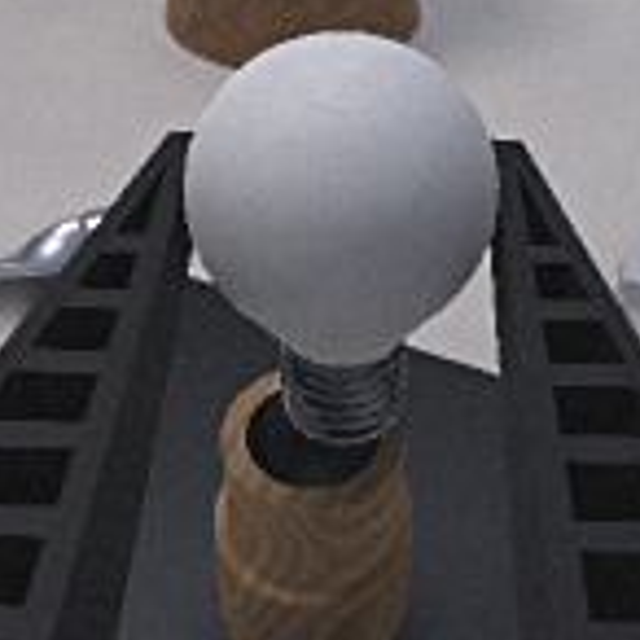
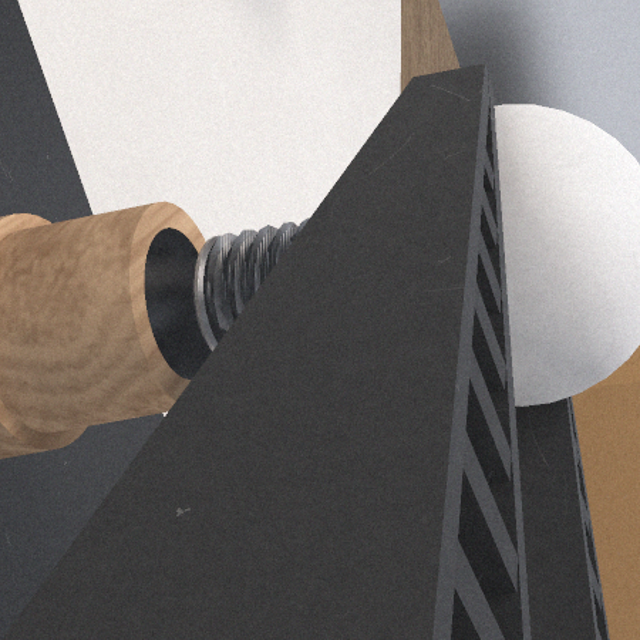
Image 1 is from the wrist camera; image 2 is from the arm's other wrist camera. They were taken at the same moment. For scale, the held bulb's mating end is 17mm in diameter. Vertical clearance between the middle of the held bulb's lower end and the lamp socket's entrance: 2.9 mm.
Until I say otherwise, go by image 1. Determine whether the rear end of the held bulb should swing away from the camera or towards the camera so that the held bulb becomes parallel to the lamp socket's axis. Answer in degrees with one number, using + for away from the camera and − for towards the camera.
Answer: +4
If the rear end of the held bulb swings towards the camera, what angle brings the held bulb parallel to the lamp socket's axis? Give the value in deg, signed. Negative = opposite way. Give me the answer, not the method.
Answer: -4
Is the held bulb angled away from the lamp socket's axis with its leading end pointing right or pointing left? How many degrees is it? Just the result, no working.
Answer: Right, 1°
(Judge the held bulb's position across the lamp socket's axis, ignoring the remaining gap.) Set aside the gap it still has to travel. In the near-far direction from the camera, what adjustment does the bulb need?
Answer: Move it nearer the camera.
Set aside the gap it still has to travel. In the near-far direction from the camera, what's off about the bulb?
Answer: It's too far from the camera.
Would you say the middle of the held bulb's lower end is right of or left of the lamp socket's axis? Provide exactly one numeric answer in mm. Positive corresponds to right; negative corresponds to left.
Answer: +4.0
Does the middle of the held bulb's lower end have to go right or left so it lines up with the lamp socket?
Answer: Left
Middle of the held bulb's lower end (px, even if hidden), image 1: (343, 398)
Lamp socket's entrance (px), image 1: (313, 432)
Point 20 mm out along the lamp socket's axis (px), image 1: (313, 326)
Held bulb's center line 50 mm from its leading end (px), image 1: (341, 106)
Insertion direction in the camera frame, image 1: [-0.03, 0.82, 0.57]
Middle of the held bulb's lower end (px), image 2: (223, 300)
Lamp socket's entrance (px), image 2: (182, 303)
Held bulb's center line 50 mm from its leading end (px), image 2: (615, 238)
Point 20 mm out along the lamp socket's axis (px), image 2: (341, 272)
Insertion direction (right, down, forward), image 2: [-0.98, 0.19, 0.09]
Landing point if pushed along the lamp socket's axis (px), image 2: (201, 304)
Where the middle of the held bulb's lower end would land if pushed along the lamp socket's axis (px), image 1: (343, 412)
